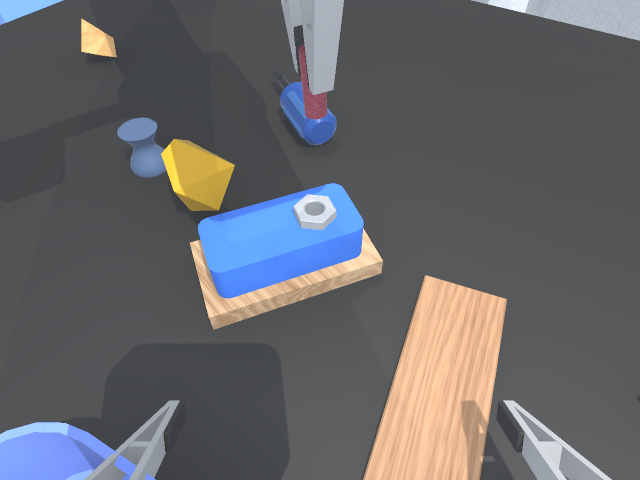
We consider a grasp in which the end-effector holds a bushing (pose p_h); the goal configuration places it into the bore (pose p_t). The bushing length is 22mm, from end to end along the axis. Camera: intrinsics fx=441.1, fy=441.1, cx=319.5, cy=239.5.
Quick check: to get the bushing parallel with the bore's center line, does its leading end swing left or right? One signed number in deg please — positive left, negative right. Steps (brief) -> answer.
Leading end at (316, 112)
10 mm back along its center line: (313, 85)
If it were straight, that would be at (315, 85)
The difference has a component of 1.4 px left
At about 3.18 px/mm, that's 1.4 / 3.18 = 0.4 mm
Its top leans asin(0.4 / 10) = 2° that way, so its leading end points right
Answer: +2
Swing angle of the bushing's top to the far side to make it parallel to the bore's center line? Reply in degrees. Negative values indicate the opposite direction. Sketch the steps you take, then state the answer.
If it were straight, the bushing would be seen about 56° from end-on
It's seen about 57° from end-on
Its top leans 57 - 56 = 1° to the far side, so its leading end points to the near side
Answer: -1
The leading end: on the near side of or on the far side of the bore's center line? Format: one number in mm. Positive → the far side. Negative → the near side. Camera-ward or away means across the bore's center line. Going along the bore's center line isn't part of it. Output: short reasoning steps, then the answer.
Leading end at (316, 112), bore at (314, 207)
Gap along the axis ≈ 43.2 mm
Pushed straight in, it lands at (318, 204)
Its miss has a component of 2.7 px to the far side
Scale that way ≈ 1.76 px/mm
Offset = 2.7 / 1.76 = 1.5 mm
Answer: +1.5
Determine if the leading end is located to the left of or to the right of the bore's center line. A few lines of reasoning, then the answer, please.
Leading end at (316, 112), bore at (314, 207)
Gap along the axis ≈ 43.2 mm
Pushed straight in, it lands at (318, 204)
Its miss has a component of 4.2 px right
Scale that way ≈ 2.47 px/mm
Offset = 4.2 / 2.47 = 1.7 mm
Answer: Right
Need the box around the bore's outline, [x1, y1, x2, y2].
[304, 200, 324, 214]
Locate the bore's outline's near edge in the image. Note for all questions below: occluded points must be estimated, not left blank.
(314, 214)
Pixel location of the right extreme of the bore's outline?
(324, 207)
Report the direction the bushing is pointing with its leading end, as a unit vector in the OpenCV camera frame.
[0.06, 0.65, 0.76]
